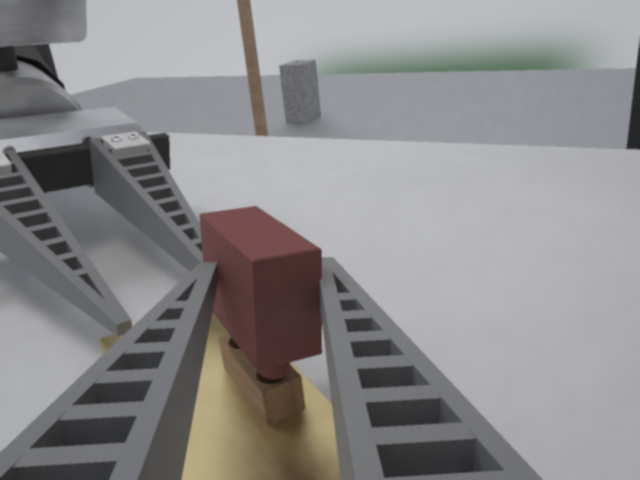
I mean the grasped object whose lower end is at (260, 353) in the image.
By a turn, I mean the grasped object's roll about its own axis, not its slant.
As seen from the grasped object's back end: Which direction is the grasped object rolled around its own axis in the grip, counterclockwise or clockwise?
counterclockwise
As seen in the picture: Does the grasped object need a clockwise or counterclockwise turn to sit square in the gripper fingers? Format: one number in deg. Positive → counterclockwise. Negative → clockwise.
-24
